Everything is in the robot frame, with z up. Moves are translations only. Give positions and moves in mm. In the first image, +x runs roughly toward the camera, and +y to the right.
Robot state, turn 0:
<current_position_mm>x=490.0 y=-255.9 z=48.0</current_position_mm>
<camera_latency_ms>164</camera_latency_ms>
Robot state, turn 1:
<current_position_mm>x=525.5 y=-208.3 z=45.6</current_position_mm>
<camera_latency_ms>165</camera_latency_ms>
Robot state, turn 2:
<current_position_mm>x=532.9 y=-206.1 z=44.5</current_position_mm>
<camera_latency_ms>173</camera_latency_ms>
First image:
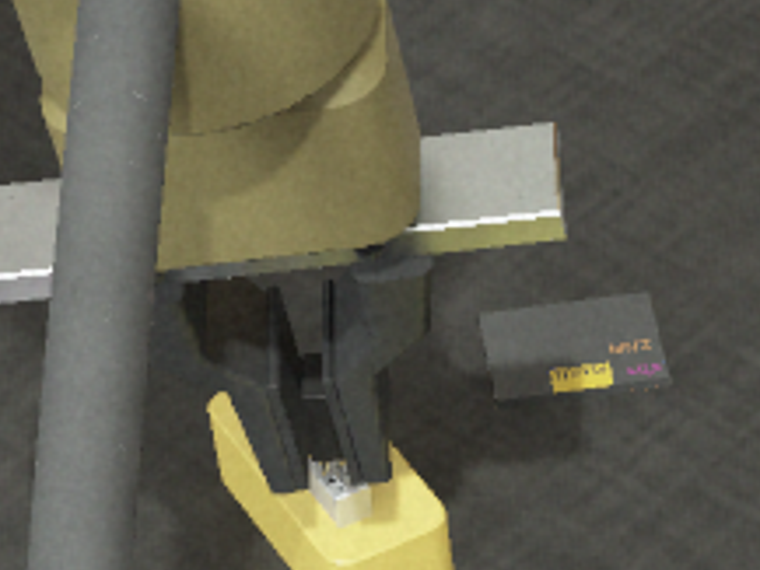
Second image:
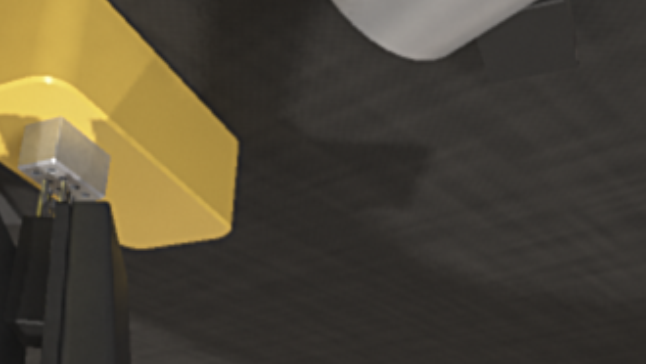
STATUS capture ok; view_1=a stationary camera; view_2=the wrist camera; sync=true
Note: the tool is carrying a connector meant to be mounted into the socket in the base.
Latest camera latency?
173 ms
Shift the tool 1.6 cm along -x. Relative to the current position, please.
x=-16.0 y=0.0 z=0.0
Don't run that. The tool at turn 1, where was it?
x=525.5 y=-208.3 z=45.6
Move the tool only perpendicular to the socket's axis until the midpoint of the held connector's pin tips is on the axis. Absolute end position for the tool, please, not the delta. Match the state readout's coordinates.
x=532.9 y=-206.1 z=44.5
